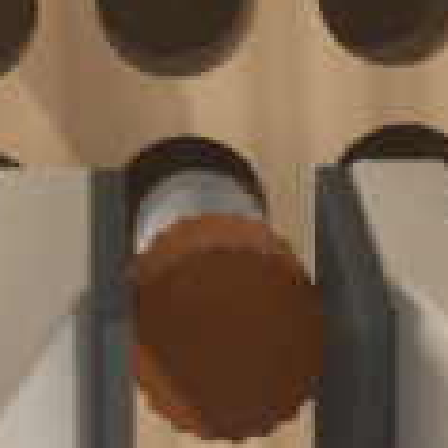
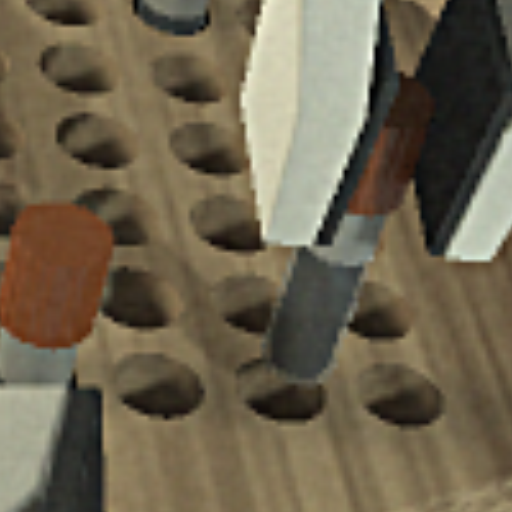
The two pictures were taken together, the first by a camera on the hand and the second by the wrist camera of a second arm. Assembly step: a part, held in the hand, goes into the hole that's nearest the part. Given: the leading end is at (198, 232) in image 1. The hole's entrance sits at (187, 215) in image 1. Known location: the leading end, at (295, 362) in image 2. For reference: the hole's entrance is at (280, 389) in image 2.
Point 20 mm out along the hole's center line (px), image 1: (198, 256)
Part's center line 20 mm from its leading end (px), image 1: (210, 277)
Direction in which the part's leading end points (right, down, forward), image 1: [-0.02, -0.17, 0.98]
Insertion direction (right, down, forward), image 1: [-0.02, -0.17, 0.99]
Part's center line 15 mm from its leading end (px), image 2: (324, 277)
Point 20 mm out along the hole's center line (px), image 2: (318, 276)
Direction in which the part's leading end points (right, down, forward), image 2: [-0.25, 0.69, 0.68]
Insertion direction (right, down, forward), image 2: [-0.25, 0.69, 0.68]
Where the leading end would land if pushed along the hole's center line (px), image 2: (285, 393)
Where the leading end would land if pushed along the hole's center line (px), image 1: (195, 222)

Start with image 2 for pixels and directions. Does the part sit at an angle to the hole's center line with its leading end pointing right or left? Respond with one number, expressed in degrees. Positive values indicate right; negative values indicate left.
0

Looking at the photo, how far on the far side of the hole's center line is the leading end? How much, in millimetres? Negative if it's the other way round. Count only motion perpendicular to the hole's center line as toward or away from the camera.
0

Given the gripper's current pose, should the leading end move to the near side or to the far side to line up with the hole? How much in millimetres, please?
0 mm
